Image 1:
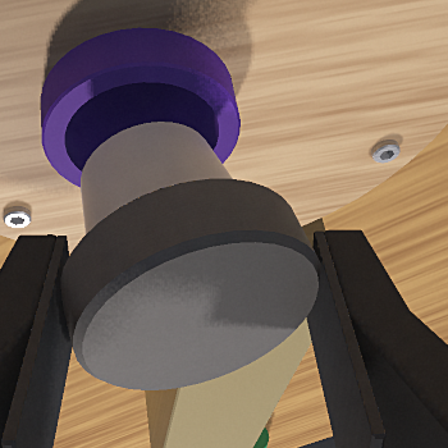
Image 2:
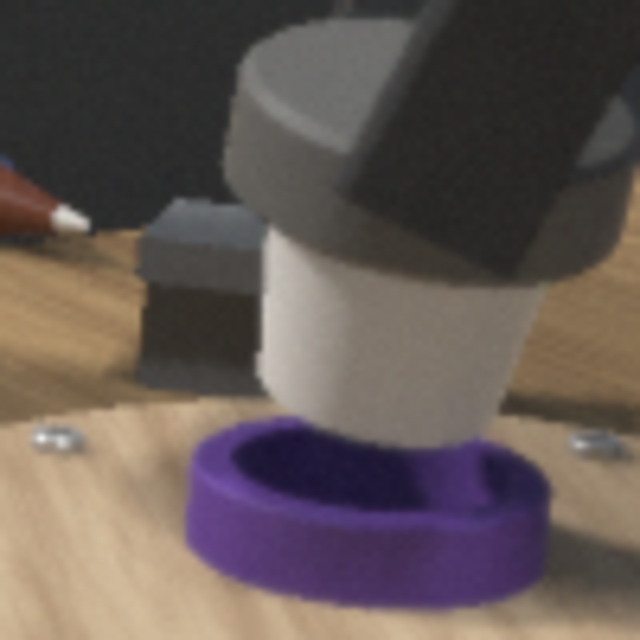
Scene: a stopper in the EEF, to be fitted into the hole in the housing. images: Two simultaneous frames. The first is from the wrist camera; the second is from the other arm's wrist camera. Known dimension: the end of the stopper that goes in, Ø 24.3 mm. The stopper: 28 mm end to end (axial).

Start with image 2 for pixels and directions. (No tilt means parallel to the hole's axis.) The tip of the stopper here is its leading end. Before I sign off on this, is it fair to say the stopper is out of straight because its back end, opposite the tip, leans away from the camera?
No
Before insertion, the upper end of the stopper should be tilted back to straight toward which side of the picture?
Left
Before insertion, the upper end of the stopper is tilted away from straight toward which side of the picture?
Right
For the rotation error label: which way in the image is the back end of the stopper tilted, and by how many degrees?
Right, 6.4°
